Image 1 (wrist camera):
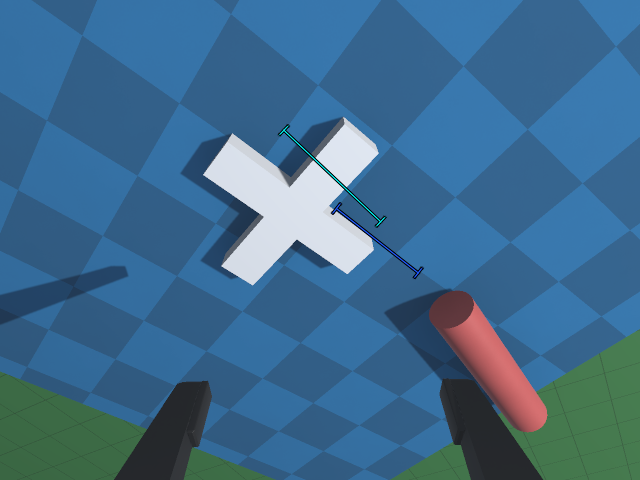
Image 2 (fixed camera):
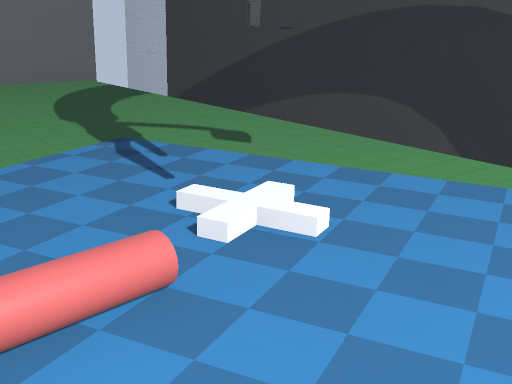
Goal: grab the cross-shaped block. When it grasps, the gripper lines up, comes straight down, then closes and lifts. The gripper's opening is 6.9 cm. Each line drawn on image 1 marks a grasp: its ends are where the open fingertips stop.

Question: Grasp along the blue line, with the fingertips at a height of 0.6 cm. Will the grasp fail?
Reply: Yes.
